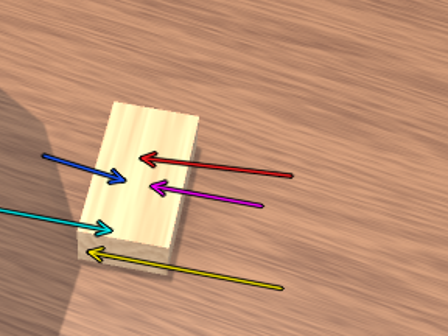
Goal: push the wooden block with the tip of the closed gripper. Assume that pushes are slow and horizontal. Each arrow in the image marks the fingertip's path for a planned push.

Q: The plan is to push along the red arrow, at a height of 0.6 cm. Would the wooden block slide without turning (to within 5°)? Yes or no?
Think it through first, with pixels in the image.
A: The push goes from (291, 175) to (142, 158).
In the image, it goes mostly left.
The center of mass is at (139, 186).
The push's line passes above the center of mass.
Pushing left, above the center of mass, turns it counterclockwise.
Answer: No
